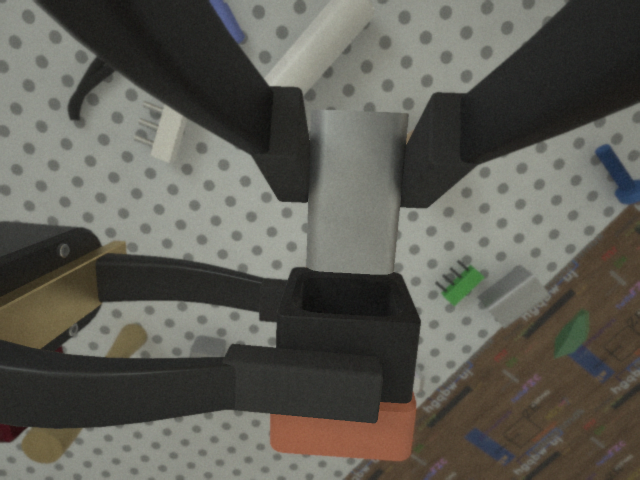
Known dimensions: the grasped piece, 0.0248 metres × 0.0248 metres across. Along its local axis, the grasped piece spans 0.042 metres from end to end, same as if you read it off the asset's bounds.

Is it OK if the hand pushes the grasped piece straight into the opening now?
Yes. It's lined up and straight, so guide it straight in.

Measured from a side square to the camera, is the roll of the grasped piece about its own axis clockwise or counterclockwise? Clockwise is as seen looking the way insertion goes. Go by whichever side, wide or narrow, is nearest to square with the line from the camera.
Counterclockwise

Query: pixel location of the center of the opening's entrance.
(347, 290)

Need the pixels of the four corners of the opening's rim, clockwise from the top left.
(304, 271), (389, 276), (402, 314), (294, 308)

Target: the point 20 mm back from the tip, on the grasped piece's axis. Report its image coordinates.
(353, 192)

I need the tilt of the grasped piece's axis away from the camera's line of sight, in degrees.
71.6

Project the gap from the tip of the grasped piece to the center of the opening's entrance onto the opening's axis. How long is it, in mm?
10.4 mm

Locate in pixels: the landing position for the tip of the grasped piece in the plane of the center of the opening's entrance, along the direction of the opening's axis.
(347, 290)
